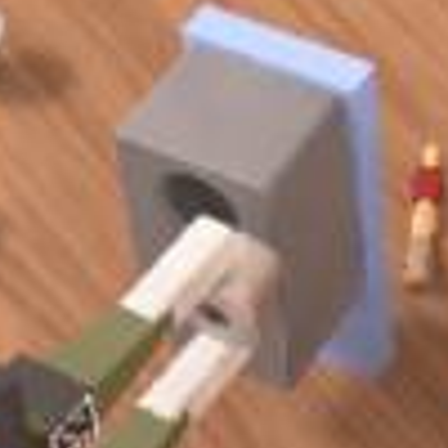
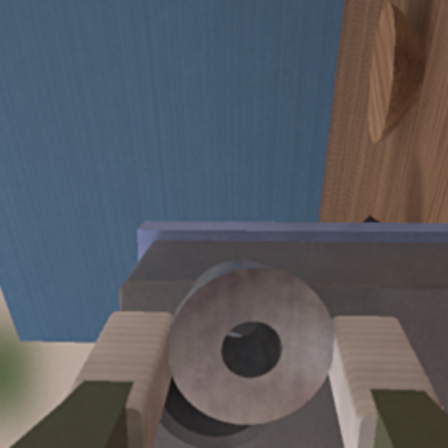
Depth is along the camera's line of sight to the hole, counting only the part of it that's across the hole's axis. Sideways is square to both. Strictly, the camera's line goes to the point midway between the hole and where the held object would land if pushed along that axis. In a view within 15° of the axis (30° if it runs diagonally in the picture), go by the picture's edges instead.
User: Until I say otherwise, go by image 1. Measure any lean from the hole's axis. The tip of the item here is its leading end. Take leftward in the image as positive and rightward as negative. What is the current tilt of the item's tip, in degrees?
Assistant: 4°

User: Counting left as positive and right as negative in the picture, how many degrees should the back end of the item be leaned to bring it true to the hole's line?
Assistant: 4°

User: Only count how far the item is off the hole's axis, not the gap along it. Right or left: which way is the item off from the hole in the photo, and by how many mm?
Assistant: Right, 18.1 mm

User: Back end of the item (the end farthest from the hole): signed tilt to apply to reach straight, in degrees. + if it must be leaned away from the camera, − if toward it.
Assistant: -7°
